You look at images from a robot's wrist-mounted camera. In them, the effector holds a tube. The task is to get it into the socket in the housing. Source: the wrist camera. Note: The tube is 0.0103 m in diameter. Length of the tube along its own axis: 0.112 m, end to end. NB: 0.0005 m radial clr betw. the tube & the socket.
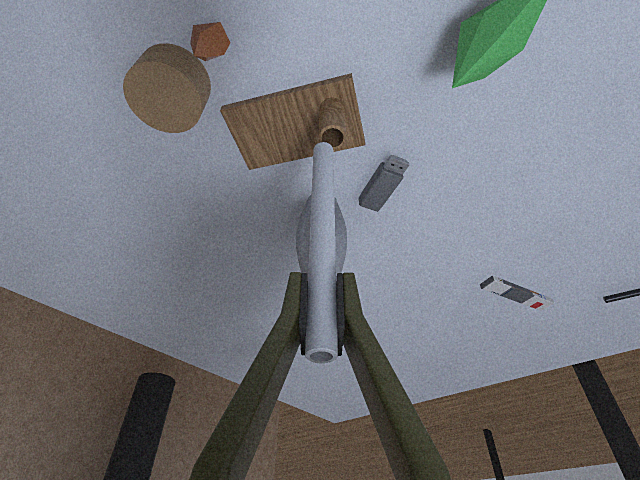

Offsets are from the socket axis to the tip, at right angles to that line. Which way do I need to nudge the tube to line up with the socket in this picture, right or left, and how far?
Right, 5 mm

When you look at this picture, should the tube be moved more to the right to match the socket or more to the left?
right

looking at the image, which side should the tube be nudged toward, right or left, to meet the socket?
right

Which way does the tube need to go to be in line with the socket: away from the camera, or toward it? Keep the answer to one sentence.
It needs to go toward the camera.

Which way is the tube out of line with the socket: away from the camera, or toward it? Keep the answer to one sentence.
It is out of line away from the camera.
